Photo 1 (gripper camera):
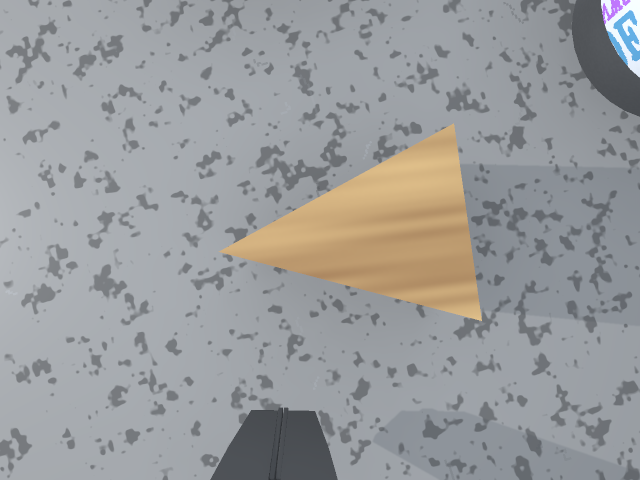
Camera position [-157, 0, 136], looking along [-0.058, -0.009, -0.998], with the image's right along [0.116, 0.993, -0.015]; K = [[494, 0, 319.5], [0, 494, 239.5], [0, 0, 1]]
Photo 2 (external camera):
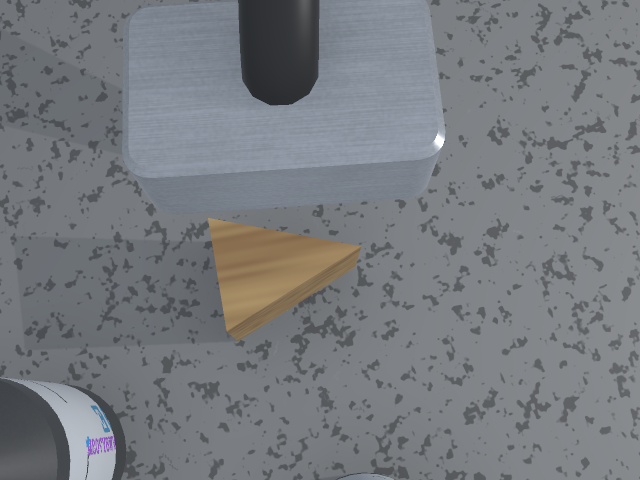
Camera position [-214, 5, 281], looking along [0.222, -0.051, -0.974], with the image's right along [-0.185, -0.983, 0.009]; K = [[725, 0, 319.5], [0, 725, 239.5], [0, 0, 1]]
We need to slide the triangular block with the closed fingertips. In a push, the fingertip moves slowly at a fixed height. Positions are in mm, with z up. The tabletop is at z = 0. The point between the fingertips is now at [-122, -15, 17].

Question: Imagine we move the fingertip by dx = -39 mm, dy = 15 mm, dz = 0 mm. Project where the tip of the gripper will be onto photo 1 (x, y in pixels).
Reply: [329, 250]

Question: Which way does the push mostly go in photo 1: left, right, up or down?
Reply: up

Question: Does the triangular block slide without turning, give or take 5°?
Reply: No.

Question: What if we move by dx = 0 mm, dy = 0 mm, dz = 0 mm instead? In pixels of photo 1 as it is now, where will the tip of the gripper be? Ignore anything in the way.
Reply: [284, 423]

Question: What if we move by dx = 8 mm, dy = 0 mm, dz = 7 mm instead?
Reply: [285, 468]

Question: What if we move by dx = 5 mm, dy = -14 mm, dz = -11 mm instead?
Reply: [236, 434]
